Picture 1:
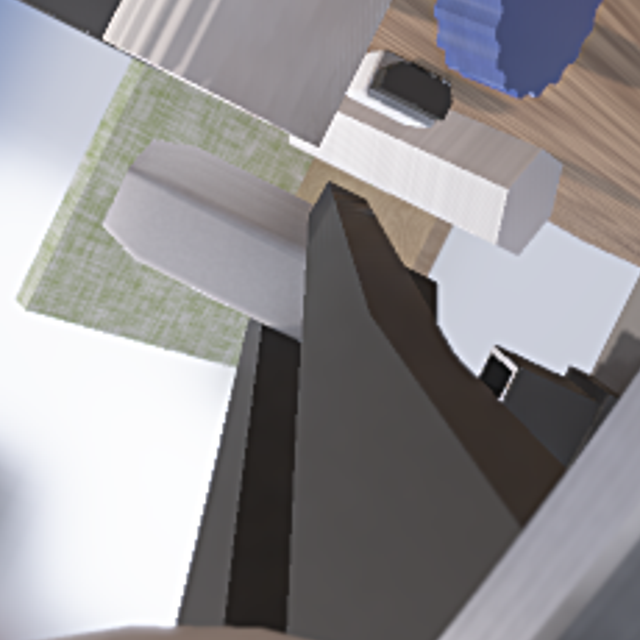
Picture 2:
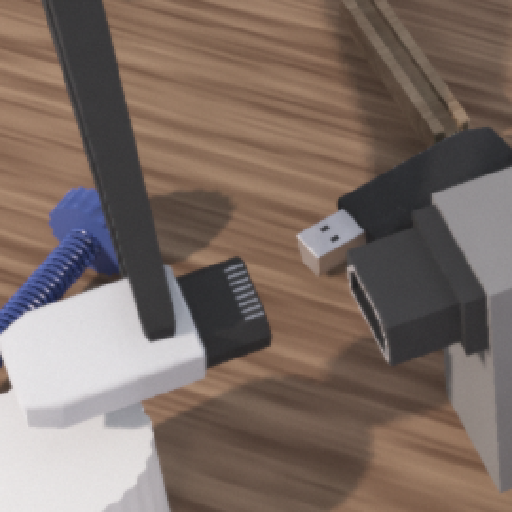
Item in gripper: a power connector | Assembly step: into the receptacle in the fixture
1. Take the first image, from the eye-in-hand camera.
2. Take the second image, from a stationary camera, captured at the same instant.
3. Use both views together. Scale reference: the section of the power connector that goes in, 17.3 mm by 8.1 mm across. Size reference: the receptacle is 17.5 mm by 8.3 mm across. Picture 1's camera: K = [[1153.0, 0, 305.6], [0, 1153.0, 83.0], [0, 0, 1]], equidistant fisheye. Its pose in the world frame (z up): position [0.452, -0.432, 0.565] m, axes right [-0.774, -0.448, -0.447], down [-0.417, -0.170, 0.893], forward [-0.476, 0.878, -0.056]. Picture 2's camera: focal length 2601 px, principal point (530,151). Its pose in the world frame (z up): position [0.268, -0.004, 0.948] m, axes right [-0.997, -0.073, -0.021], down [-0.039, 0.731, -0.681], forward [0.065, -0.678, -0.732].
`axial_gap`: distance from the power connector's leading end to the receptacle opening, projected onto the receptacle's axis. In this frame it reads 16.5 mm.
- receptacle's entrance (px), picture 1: (490,385)
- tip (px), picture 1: (425,328)
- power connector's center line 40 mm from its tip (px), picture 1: (169,202)
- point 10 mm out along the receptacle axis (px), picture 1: (434,358)
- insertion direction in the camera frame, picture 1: [0.89, 0.45, 0.00]
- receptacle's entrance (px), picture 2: (367,308)
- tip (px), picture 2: (255,297)
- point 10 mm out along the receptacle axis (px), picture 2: (315,327)
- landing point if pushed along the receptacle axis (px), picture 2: (338,268)
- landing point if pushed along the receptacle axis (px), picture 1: (526,375)
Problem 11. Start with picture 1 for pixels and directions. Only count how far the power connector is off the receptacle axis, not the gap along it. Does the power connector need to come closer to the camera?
No.
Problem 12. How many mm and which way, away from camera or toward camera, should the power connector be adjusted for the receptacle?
16 mm away from the camera.
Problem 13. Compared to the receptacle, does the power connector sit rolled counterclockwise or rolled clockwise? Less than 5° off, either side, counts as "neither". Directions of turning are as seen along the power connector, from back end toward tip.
clockwise
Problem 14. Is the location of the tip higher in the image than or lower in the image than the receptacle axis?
higher
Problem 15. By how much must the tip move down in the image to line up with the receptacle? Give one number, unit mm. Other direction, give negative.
4
